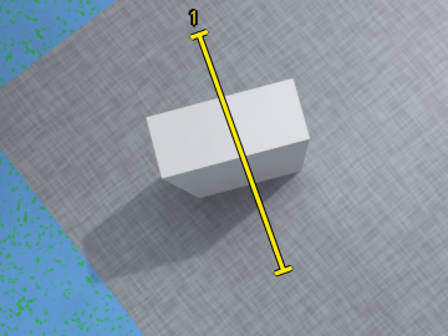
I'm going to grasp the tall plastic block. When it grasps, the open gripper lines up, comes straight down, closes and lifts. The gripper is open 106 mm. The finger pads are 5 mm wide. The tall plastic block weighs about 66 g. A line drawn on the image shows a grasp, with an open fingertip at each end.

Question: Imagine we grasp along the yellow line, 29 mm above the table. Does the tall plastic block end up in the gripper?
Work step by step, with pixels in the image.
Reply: Open fingertips: (199, 34) and (283, 270)
Way in: clear.
The fingers overlap it by 39 mm from their tips.
Width at the pads: 22 mm
Once gripped, the pads press on it head-on.
Weight: about 66 g
Center of mass: (237, 148), 1 mm horizontally from the middle of where it's gripped
The pads can hold that.
Answer: Yes.
